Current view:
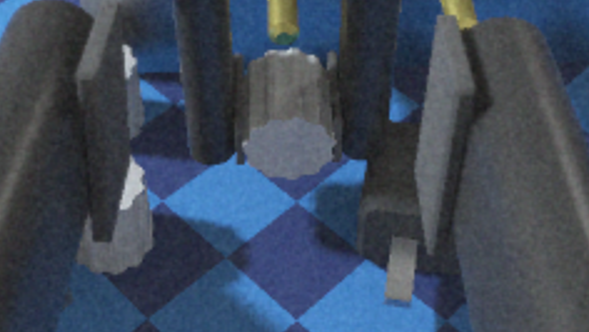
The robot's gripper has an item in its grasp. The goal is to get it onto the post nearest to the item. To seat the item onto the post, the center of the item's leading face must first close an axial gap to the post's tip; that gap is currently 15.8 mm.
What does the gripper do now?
It's lined up and straight, so push it straight on.
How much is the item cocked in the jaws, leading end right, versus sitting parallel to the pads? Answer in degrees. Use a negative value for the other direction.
0
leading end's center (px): [286, 80]
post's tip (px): [284, 38]
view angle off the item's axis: 44°
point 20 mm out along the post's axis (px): [286, 91]
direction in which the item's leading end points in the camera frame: [-0.02, -0.70, 0.71]
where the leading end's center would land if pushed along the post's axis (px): [284, 38]
